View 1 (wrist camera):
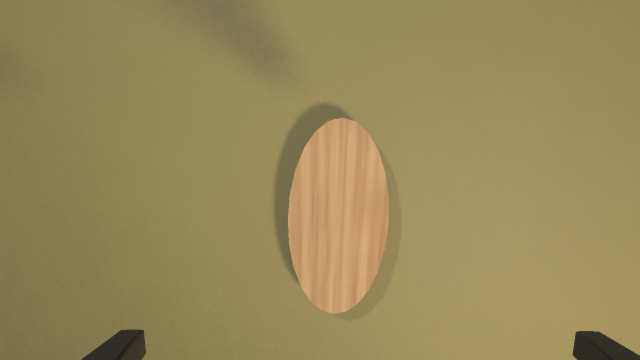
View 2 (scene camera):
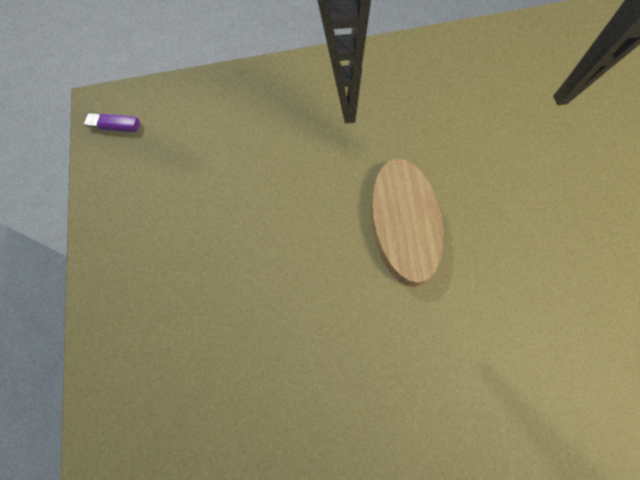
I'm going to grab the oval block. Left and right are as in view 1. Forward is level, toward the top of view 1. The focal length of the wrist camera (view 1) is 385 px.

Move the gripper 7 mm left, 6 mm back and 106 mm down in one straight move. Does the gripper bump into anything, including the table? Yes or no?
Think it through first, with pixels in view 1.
Path of the gripper's tip: (358, 342) to (325, 225)
Height above the table: 126 mm to 21 mm
Nothing is in the way.
Answer: No
